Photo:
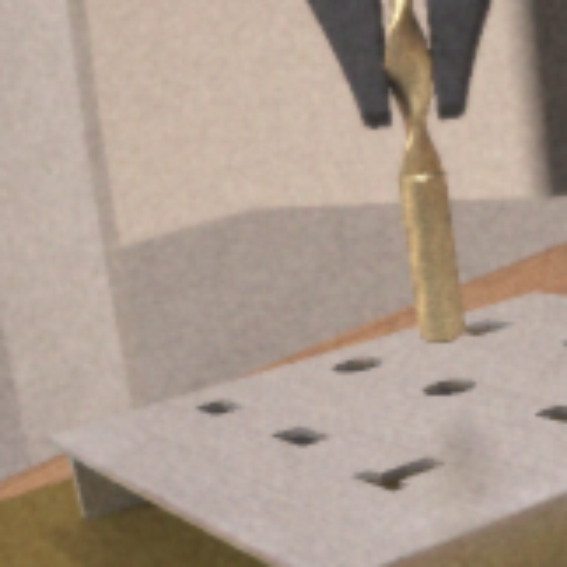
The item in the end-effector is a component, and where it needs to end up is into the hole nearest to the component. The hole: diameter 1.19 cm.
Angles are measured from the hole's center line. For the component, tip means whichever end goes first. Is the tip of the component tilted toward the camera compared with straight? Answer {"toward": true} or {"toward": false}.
{"toward": false}

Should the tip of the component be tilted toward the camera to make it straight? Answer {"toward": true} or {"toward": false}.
{"toward": true}

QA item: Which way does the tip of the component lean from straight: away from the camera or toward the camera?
The tip leans 5.3° away from the camera.
